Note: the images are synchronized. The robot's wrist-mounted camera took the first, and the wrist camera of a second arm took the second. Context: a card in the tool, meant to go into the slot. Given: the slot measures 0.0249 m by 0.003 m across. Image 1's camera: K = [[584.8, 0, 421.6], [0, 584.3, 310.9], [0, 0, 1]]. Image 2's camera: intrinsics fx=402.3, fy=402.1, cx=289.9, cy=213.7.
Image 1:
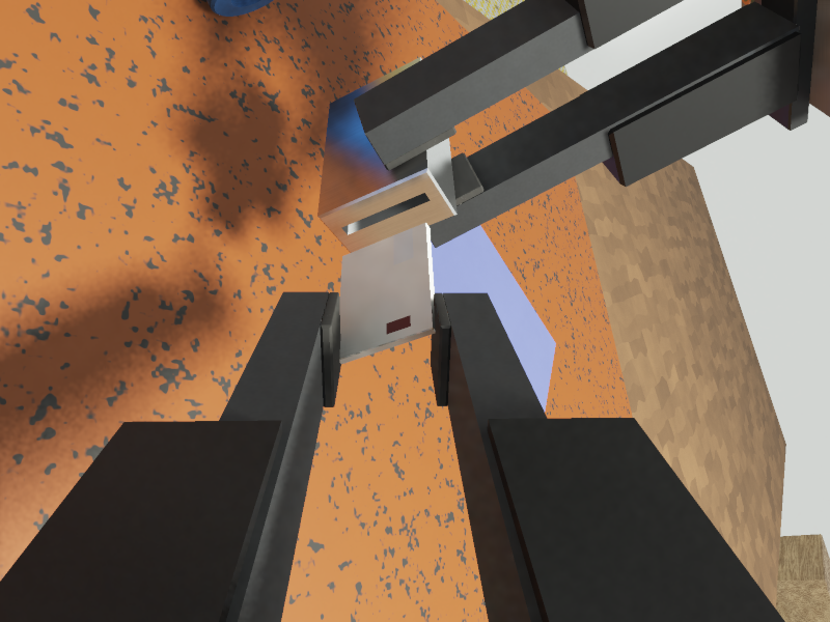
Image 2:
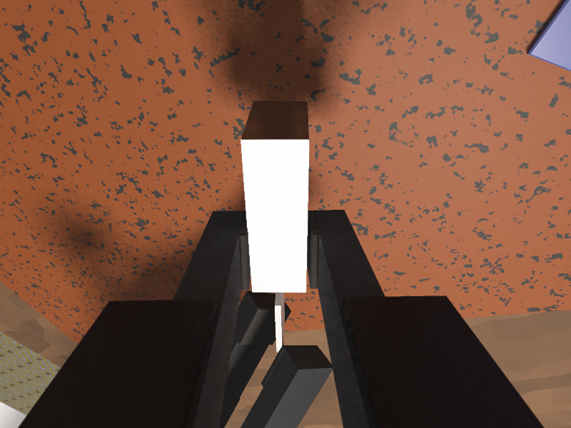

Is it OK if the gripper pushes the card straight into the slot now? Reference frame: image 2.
Yes. It's lined up and straight, so push it straight in.

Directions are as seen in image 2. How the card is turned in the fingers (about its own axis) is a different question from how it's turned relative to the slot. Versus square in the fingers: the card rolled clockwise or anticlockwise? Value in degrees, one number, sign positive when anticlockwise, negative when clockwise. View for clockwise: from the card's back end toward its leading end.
30
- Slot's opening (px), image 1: (384, 214)
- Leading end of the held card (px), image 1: (385, 241)
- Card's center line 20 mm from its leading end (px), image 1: (385, 304)
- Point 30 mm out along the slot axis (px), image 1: (384, 304)
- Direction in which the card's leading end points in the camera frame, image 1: [-0.04, -0.79, 0.61]
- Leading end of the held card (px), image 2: (279, 282)
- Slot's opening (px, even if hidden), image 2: (278, 261)
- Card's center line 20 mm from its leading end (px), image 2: (280, 320)
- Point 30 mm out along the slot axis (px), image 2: (279, 320)
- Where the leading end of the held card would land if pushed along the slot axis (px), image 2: (278, 261)
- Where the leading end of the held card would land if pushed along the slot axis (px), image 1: (385, 214)
